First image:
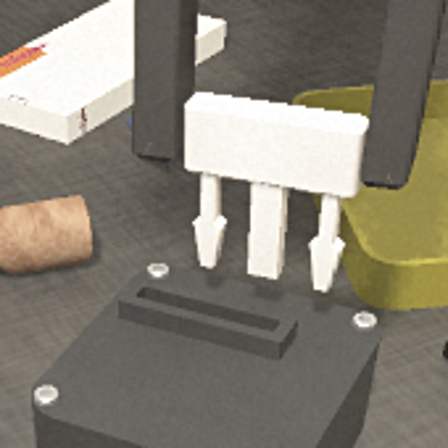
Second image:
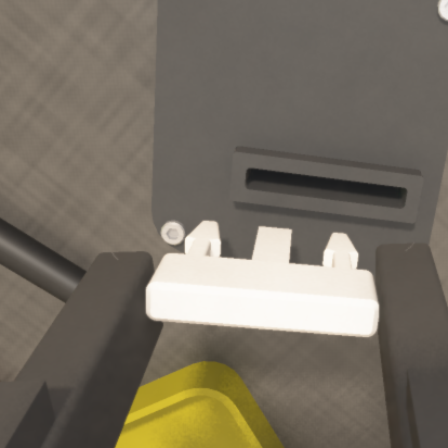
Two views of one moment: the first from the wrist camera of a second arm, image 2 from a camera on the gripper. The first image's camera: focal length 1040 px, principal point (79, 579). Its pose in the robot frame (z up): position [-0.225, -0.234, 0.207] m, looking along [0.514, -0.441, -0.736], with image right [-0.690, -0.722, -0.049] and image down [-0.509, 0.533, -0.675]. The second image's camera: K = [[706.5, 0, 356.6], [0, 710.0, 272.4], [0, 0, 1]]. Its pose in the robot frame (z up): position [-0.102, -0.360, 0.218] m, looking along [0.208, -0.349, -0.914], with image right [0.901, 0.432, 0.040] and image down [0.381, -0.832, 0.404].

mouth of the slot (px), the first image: (206, 308)
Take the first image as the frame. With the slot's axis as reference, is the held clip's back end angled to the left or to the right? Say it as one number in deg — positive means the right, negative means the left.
-1
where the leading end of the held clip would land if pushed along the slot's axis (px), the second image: (276, 226)
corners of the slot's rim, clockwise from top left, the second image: (246, 167), (408, 188), (404, 209), (244, 188)
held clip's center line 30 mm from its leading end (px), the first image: (272, 153)
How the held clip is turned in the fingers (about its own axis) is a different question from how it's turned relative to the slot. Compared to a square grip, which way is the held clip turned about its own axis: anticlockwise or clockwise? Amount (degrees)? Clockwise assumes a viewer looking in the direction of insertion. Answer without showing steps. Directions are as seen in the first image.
clockwise, 8 degrees
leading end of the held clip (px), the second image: (274, 236)
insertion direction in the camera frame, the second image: [-0.04, -0.40, 0.91]
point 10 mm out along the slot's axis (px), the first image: (208, 271)
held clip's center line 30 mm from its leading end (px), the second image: (266, 289)
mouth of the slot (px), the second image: (326, 188)
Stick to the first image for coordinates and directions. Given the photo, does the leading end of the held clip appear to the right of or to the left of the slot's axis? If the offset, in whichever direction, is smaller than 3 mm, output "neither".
right
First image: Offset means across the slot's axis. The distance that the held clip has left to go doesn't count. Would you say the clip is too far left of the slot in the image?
No
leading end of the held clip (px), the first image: (264, 273)
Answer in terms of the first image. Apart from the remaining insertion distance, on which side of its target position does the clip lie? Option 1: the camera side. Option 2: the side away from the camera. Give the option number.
2
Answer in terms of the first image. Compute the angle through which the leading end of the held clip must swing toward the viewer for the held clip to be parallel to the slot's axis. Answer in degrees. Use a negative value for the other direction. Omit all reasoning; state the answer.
1
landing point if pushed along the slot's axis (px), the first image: (262, 296)
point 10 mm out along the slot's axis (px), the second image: (326, 202)
